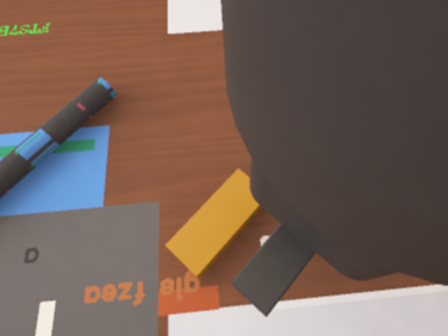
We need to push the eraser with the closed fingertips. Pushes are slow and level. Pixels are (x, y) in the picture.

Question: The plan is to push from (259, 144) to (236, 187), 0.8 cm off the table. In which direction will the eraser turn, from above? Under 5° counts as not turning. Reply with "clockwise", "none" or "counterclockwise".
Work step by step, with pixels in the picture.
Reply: In the picture, it goes mostly down.
The center of mass is at (219, 221).
The push's line passes through the center of mass.
Pushing down, through the center of mass, slides it with almost no turn.
Answer: none
